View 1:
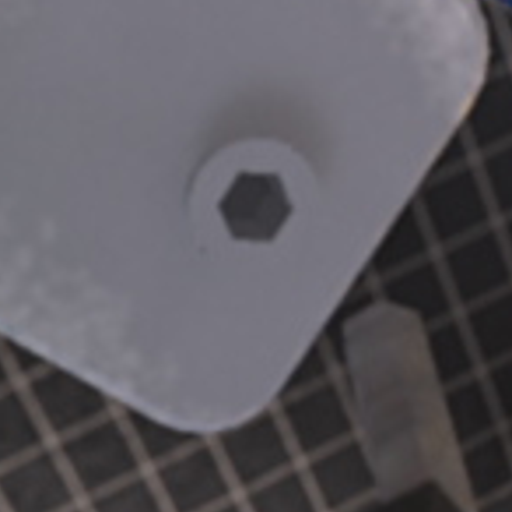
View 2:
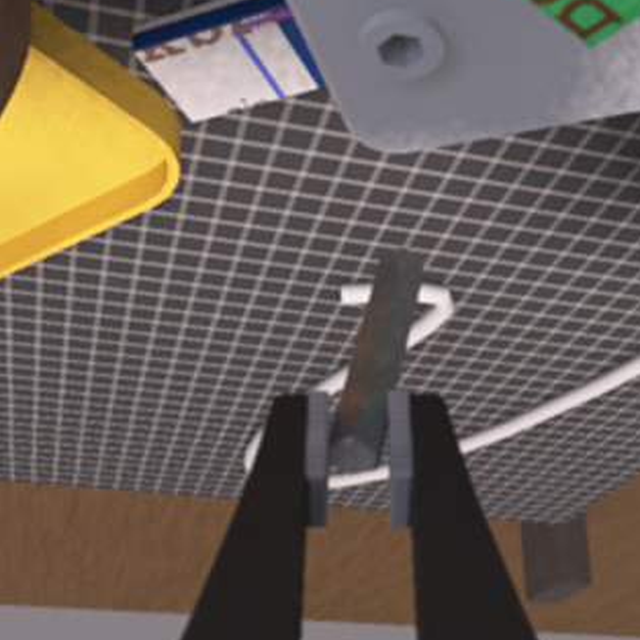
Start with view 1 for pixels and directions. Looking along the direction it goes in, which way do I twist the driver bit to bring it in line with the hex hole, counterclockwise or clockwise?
Twist it 16° counterclockwise.

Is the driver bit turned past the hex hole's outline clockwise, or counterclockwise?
clockwise

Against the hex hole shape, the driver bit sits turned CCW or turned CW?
CW

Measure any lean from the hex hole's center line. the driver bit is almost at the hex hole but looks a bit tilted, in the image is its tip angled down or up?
its tip is angled up.

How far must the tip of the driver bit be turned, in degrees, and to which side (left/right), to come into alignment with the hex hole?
8 degrees, left
